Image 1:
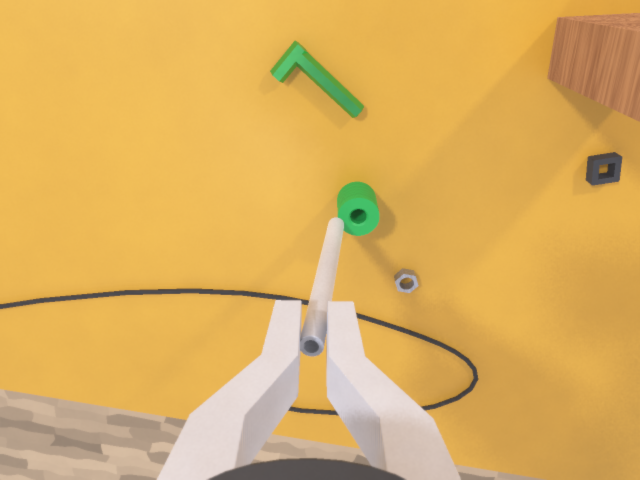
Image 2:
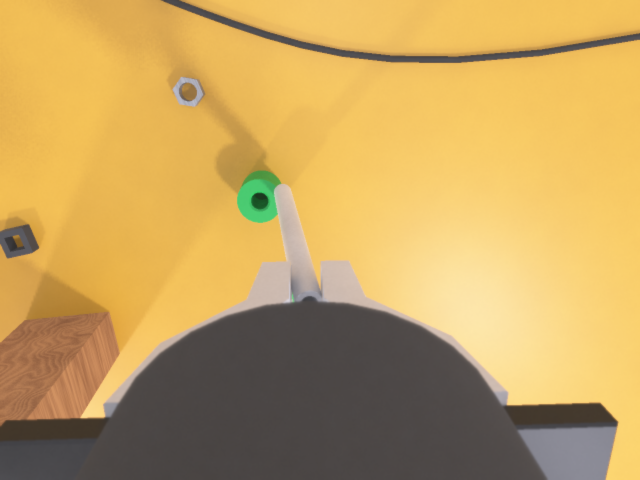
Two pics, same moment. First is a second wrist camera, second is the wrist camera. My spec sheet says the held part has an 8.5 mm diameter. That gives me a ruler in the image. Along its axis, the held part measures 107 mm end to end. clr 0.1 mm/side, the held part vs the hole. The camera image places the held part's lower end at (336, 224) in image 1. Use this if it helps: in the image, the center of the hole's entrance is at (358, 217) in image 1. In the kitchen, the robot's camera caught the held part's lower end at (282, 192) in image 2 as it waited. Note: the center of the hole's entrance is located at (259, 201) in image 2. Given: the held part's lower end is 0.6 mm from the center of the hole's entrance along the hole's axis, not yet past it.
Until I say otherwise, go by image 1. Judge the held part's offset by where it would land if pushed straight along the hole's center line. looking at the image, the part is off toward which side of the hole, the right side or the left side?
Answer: the left side

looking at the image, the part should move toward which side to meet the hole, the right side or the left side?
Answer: the right side
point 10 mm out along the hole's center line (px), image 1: (359, 225)
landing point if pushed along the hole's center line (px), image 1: (336, 224)

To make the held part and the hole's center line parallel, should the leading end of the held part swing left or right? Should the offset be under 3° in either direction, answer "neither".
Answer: left

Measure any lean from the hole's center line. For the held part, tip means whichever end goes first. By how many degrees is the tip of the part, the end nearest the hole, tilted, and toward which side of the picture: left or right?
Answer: 5° to the right
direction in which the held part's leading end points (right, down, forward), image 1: [0.11, -0.41, 0.91]
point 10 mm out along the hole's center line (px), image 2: (258, 206)

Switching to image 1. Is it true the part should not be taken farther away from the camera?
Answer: Yes

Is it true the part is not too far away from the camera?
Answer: No
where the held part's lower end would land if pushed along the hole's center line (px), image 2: (282, 191)

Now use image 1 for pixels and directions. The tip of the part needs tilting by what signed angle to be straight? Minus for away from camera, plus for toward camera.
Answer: +5°

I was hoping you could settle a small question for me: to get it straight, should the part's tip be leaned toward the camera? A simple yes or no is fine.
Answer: Yes
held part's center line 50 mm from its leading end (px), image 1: (327, 268)

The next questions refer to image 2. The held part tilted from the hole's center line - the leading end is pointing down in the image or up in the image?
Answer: up

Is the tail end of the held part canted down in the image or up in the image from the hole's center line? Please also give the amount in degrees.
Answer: down, 4°
